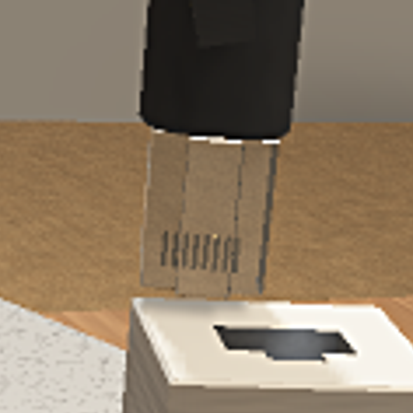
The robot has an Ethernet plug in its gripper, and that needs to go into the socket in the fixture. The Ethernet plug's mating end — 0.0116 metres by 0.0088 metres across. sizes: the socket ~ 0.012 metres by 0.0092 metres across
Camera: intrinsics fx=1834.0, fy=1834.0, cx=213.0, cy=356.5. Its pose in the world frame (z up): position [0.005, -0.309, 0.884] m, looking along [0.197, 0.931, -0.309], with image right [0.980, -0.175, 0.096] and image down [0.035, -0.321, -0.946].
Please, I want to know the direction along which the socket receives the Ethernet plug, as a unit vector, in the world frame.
[0.00, 0.00, -1.00]
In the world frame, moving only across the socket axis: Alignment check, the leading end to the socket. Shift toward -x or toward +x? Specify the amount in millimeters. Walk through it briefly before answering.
Move to the right ≈ 8.4 mm, along [0.98, -0.22, 0.00]
Move further from the camera ≈ -10.2 mm, along [0.22, 0.98, 0.00]
x: 8.4 × 0.98 + -10.2 × 0.22 = 6.0 mm
Final answer: +x, 6.0 mm
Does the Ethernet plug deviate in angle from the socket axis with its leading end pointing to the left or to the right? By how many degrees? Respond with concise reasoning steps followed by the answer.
Leading end at (199, 283)
20 mm back along its center line: (219, 74)
If it were straight, that would be at (220, 74)
The difference has a component of 0.8 px to the left
At about 10.86 px/mm, that's 0.8 / 10.86 = 0.1 mm
Its top leans asin(0.1 / 20) = 0° that way
Final answer: 0°
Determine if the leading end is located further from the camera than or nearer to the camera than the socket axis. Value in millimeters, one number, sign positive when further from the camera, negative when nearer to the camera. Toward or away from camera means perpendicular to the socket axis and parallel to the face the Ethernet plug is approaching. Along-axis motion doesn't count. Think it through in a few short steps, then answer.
Leading end at (199, 283), socket at (284, 340)
Gap along the axis ≈ 1.6 mm
Pushed straight in, it lands at (198, 299)
Its miss has a component of 31.7 px further from the camera
Scale that way ≈ 3.1 px/mm
Offset = 31.7 / 3.1 = 10.2 mm
Final answer: +10.2
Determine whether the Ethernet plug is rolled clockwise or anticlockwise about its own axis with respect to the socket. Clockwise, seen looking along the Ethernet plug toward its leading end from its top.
clockwise
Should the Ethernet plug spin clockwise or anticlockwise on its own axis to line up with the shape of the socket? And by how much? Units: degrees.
anticlockwise, 8°
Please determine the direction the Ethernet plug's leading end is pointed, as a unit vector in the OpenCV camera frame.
[-0.09, 0.95, 0.29]
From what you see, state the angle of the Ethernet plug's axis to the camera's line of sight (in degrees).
75°
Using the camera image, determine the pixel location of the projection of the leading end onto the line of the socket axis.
(286, 323)
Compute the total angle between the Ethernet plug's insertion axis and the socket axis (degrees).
1°
